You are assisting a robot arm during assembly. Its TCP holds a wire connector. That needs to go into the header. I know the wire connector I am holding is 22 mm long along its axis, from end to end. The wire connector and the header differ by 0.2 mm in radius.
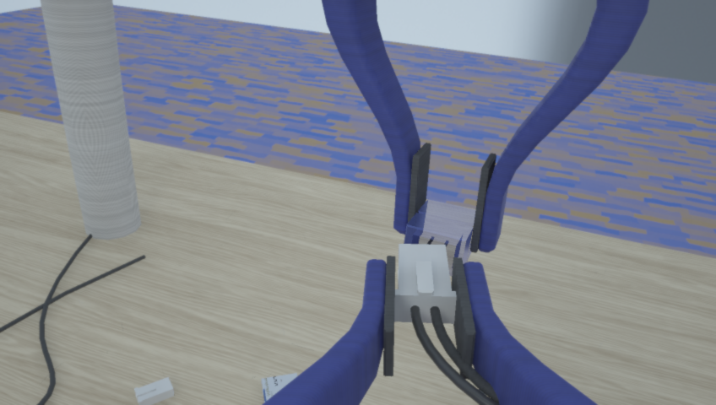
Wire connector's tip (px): (421, 255)
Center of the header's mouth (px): (432, 252)
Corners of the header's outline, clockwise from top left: (413, 234), (456, 245), (451, 269), (409, 257)
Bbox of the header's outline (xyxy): [409, 234, 456, 269]
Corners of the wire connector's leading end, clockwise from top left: (398, 243), (445, 244), (443, 267), (398, 265)
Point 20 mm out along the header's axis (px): (410, 286)
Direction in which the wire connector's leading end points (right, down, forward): [0.07, -0.45, 0.89]
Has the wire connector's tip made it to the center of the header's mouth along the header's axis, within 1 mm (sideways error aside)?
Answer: No
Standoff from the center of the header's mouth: 9.2 mm
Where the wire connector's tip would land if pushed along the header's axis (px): (431, 241)
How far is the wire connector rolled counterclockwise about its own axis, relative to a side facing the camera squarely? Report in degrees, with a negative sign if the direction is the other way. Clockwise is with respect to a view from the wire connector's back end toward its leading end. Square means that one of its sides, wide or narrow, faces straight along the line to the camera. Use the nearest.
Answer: -5
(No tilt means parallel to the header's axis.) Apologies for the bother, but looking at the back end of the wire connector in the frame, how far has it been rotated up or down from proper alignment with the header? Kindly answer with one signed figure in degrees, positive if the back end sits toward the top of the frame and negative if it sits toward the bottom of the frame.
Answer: -7°
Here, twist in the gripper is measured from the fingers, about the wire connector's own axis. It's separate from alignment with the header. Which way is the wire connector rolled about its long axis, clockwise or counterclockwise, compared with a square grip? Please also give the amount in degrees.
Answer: 0 degrees
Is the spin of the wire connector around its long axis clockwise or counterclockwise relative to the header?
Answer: Counterclockwise
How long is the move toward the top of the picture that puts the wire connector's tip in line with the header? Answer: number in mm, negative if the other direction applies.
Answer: -3.1
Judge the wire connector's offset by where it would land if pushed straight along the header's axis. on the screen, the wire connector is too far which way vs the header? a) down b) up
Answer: b
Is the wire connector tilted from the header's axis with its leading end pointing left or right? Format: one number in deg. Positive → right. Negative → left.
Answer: -18
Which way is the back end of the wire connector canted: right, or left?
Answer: It's canted right.
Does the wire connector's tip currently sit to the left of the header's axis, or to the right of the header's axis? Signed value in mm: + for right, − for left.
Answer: -0.5
